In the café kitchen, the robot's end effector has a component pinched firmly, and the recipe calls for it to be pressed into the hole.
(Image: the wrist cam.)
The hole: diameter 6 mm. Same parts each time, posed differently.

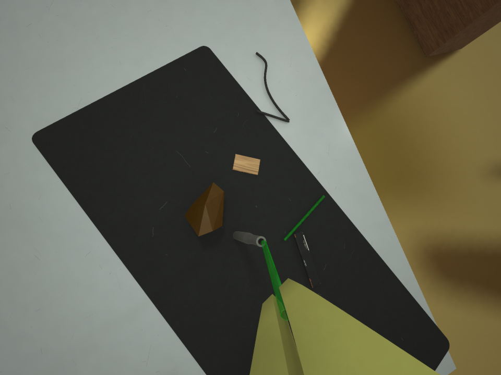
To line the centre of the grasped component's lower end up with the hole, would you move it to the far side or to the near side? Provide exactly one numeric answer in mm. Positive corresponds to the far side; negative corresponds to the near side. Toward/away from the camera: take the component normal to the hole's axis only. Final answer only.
-2.2
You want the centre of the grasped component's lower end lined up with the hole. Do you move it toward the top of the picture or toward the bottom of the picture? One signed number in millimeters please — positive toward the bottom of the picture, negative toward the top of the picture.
-0.3
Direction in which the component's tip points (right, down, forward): [0.01, 0.00, 1.00]

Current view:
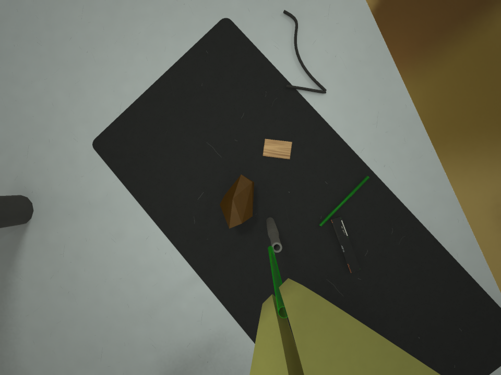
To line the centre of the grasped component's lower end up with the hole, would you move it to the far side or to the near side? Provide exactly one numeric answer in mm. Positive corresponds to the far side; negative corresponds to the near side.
1.8
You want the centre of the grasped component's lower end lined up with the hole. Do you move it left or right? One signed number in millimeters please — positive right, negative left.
5.8
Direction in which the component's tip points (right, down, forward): [0.08, 0.06, 0.99]

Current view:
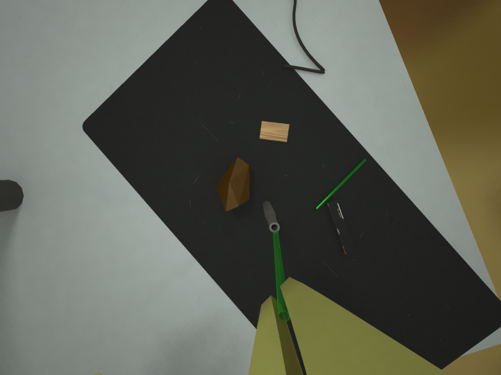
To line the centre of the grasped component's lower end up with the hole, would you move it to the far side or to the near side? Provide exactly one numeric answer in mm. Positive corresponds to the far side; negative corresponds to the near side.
-3.4
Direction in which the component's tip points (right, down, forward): [0.12, -0.09, 0.99]

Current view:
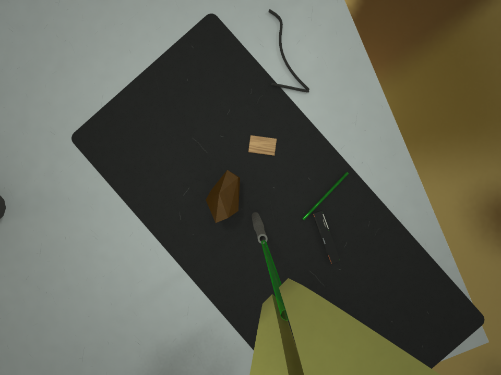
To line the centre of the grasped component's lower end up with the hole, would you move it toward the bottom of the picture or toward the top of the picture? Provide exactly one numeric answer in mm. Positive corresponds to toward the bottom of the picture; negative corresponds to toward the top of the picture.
0.0
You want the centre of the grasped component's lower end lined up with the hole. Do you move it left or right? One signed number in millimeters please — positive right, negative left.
0.0
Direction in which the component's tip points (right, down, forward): [0.01, 0.00, 1.00]

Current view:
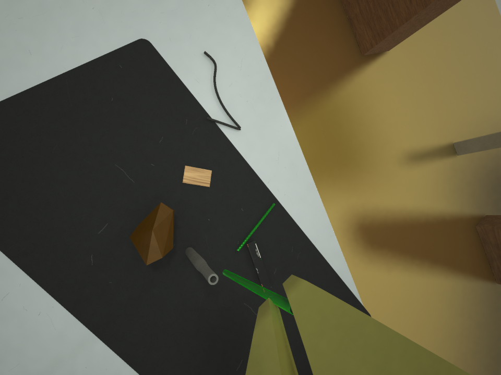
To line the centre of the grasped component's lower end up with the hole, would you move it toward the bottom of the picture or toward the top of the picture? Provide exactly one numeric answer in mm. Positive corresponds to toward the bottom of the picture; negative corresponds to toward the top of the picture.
8.1
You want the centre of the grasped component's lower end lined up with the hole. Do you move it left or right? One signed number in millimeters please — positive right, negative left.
-7.6
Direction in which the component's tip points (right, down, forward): [-0.34, 0.24, 0.91]

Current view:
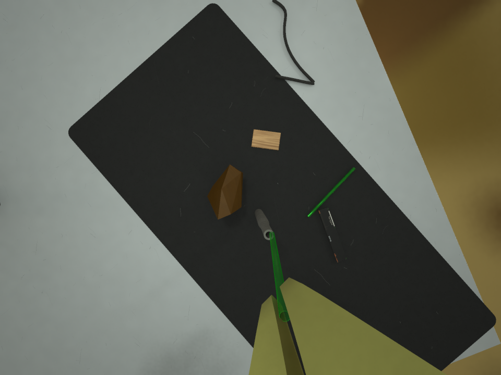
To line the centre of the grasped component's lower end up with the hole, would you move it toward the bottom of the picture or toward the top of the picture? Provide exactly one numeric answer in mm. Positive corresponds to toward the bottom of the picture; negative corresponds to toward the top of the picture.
1.0
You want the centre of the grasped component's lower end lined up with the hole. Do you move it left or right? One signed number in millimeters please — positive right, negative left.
-2.5
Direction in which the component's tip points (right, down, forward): [0.09, -0.08, 0.99]

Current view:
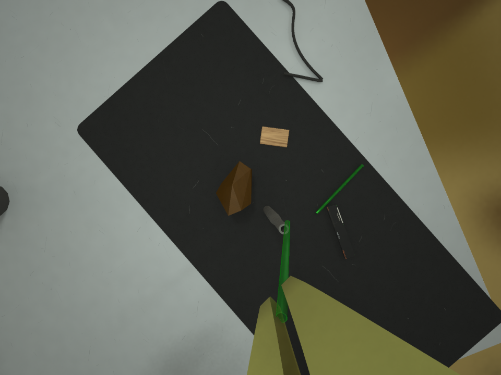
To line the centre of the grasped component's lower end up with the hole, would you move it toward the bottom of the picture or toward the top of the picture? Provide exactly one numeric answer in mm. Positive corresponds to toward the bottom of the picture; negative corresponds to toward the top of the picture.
7.1
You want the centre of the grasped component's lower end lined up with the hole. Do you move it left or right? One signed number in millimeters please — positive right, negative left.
-2.1
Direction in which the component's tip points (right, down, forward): [0.22, -0.19, 0.96]

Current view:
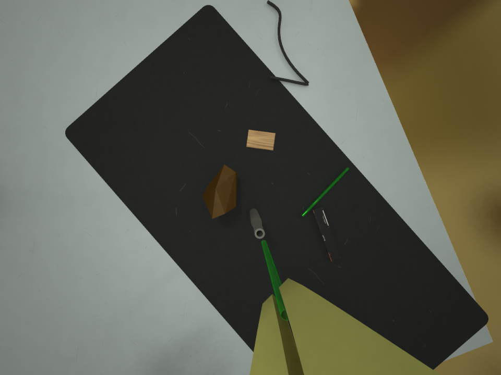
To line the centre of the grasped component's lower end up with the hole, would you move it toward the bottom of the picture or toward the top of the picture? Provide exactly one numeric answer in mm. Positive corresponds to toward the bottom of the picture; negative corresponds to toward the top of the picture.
-7.2
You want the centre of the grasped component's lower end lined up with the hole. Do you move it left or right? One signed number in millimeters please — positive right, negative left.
-3.4
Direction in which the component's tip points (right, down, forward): [0.01, 0.00, 1.00]
